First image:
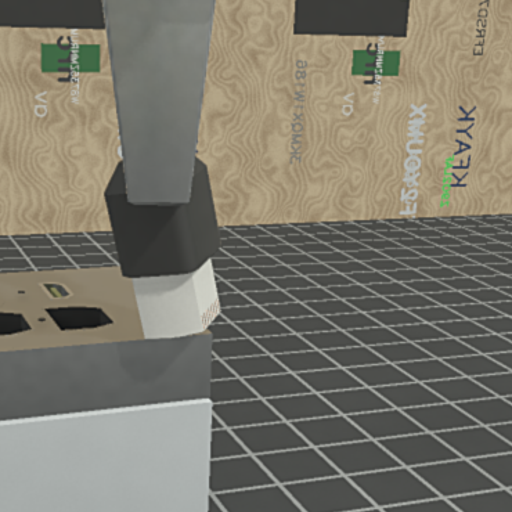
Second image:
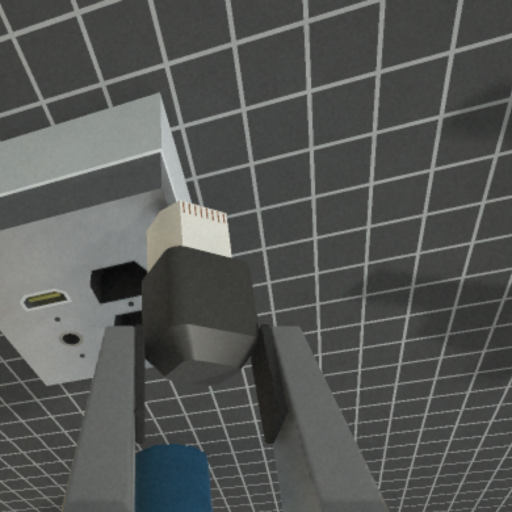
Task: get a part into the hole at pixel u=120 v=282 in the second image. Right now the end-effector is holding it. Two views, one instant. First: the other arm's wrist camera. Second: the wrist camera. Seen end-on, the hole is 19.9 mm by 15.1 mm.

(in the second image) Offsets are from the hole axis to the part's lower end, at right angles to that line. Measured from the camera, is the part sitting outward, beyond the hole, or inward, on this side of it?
Inward
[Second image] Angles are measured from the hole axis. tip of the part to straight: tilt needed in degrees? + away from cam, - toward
+13°
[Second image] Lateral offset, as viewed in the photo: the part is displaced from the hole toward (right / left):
Right
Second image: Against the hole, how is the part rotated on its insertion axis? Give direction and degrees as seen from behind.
Clockwise 40°
